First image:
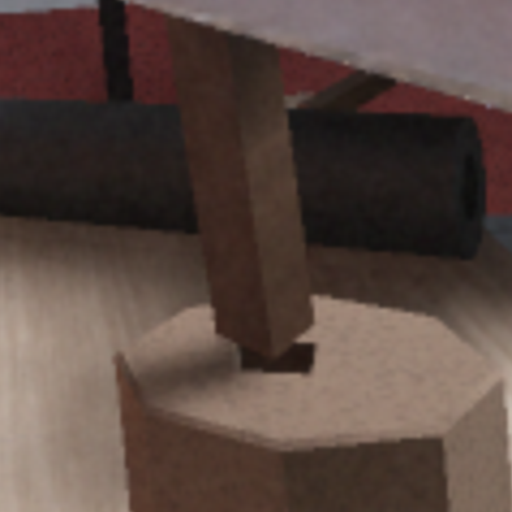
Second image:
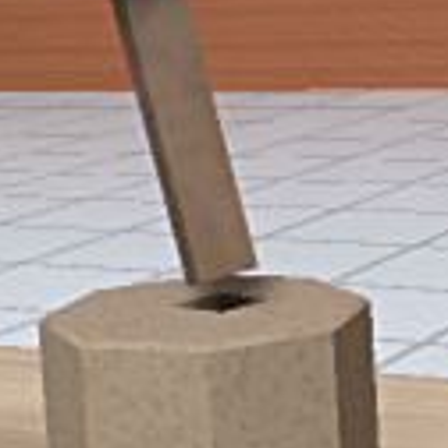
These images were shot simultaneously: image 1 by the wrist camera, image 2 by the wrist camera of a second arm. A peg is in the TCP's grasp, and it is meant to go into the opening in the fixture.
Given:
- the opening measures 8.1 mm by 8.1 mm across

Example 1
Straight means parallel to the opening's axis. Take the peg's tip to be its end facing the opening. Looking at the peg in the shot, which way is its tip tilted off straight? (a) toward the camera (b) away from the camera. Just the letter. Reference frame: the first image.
b
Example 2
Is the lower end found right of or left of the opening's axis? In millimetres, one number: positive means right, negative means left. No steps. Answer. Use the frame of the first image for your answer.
-0.6
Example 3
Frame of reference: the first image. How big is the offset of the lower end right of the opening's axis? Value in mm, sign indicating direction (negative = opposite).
-0.6
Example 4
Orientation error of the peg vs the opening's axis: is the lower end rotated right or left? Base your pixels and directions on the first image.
Right
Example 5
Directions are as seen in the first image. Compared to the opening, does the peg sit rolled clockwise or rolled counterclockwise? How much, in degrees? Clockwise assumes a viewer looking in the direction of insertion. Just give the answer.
Clockwise, 31 degrees
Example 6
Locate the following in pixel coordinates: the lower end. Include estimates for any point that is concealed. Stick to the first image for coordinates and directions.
x=265, y=330
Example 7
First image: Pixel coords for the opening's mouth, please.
x=273, y=356
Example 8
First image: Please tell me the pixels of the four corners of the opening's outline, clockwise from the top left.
x=238, y=339, x=317, y=343, x=311, y=374, x=229, y=370
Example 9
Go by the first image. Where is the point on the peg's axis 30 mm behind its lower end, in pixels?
x=227, y=77
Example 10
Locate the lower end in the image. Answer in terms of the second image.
x=222, y=277
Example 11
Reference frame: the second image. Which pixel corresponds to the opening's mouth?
x=220, y=302
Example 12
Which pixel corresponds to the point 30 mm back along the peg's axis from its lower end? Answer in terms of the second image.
x=156, y=31
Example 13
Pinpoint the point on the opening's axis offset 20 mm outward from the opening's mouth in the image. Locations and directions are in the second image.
x=209, y=132
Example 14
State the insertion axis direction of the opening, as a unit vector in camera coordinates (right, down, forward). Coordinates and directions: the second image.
[0.07, 0.99, 0.14]
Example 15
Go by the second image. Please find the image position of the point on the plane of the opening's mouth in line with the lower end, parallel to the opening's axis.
x=224, y=301
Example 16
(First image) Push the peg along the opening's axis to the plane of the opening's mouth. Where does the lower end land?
x=268, y=356
